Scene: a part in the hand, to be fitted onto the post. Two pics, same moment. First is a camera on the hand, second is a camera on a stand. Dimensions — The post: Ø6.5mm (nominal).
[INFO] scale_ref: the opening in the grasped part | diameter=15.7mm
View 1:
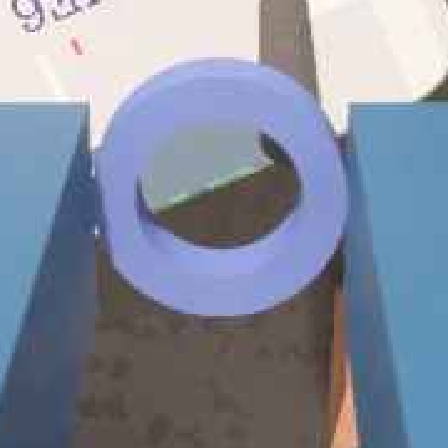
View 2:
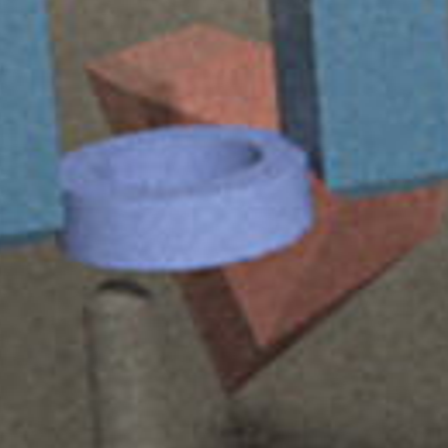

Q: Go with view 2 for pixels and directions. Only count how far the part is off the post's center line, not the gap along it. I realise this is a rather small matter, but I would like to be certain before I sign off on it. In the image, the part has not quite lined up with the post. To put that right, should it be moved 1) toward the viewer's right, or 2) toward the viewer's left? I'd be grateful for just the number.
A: 2
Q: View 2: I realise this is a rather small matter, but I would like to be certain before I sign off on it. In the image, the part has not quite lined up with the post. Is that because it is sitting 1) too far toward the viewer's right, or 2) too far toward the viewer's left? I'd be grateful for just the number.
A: 1
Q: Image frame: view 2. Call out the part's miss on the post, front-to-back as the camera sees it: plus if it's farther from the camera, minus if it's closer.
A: +3 mm
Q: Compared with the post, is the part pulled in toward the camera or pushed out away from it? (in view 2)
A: Pushed out
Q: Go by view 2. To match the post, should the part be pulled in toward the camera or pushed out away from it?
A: Pulled in
